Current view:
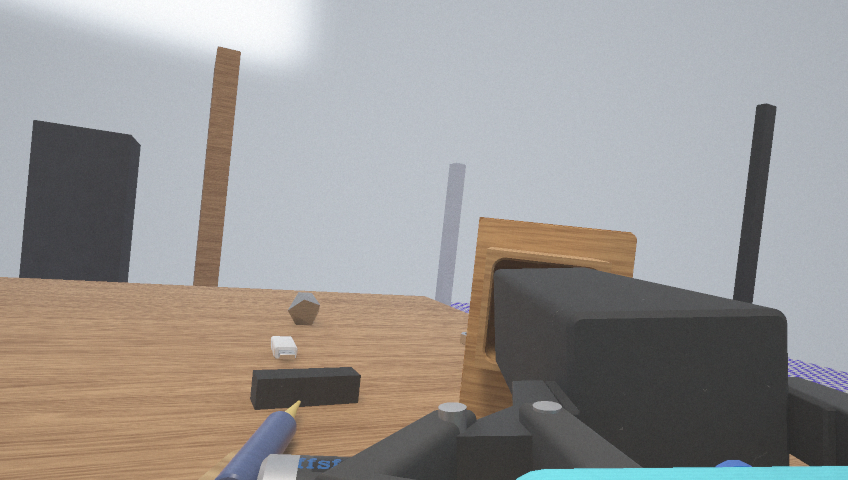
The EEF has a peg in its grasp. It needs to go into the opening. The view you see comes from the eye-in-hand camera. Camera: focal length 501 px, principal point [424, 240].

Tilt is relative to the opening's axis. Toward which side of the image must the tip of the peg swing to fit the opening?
Right
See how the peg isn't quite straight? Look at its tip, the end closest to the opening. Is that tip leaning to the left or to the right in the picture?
Left
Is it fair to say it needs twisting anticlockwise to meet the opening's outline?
No
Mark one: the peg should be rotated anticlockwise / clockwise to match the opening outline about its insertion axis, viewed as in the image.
clockwise
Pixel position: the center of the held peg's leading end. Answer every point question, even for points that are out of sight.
[542, 316]
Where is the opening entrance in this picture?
[541, 316]
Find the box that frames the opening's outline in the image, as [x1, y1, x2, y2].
[483, 258, 601, 375]
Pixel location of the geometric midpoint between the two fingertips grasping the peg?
[655, 406]
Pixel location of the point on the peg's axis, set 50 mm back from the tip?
[574, 340]
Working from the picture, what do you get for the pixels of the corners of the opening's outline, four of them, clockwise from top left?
[495, 258], [601, 270], [589, 375], [483, 360]
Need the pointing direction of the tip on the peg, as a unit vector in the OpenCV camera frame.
[0.02, -0.01, 1.00]
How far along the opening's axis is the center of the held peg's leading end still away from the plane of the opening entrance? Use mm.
Can't tell exactly when looking along the axis: about 0 to 13 mm. A look from the side would settle it.
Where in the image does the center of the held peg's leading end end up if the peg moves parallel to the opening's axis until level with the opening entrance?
[541, 314]
